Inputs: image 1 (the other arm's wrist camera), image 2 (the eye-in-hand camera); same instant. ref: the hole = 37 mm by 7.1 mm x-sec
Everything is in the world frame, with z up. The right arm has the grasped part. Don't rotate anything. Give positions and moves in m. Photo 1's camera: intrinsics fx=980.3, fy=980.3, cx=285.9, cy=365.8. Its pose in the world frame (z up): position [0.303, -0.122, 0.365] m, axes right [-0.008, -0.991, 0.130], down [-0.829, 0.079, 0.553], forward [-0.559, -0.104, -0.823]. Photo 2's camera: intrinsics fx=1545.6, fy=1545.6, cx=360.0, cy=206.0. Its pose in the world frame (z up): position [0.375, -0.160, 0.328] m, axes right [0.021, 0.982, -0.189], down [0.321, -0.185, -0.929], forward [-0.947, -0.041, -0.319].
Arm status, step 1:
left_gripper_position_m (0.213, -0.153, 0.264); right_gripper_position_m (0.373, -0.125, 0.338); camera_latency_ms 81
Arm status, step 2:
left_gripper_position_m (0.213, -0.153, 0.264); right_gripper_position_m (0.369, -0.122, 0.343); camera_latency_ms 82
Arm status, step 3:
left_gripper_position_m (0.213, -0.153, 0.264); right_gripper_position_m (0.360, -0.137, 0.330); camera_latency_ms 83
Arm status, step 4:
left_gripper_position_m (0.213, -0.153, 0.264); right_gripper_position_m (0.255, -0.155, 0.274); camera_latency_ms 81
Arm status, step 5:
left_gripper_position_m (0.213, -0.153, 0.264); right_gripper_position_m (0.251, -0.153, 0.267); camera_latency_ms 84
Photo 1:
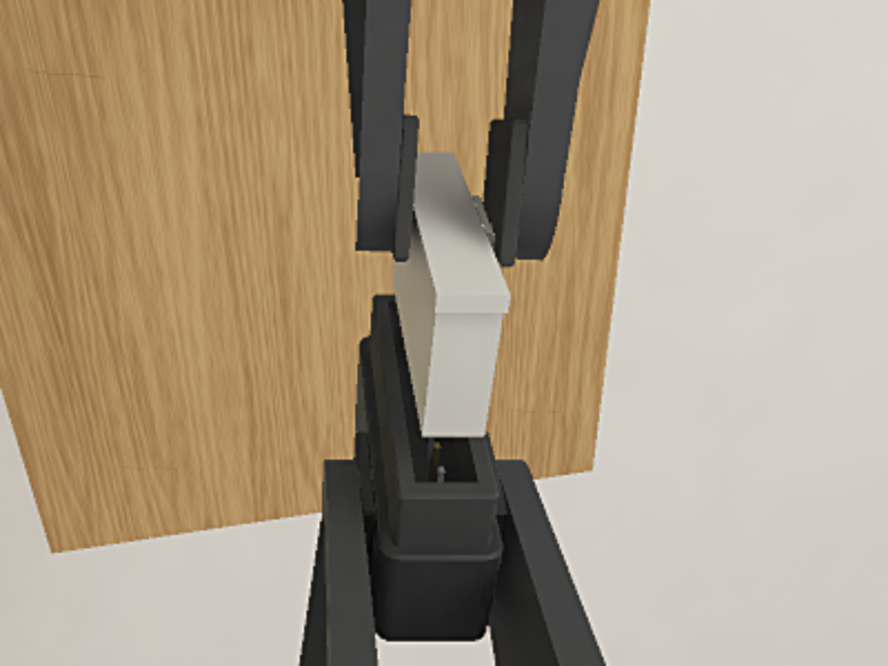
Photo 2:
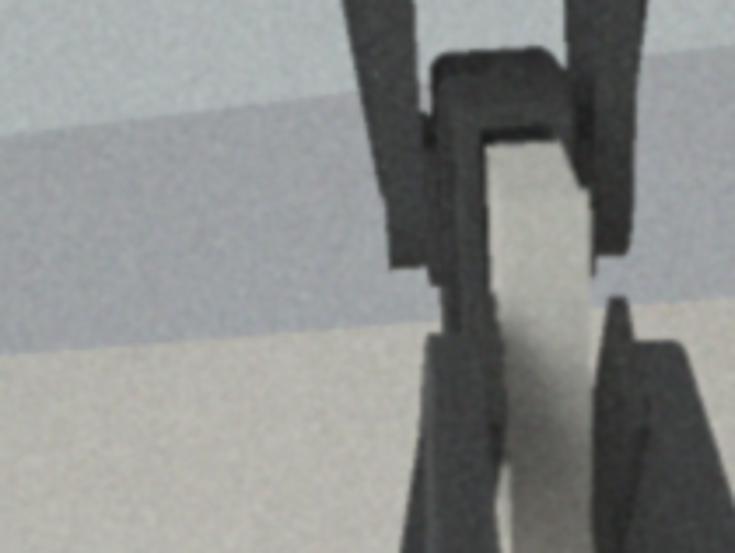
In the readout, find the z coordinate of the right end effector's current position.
0.267 m

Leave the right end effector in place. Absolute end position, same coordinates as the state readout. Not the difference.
(0.251, -0.153, 0.267)

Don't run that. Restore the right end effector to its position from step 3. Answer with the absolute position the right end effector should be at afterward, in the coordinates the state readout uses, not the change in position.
(0.360, -0.137, 0.330)

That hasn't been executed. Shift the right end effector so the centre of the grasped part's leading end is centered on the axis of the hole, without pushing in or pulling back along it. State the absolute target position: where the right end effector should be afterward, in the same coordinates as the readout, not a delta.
(0.251, -0.153, 0.267)

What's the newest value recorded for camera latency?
84 ms
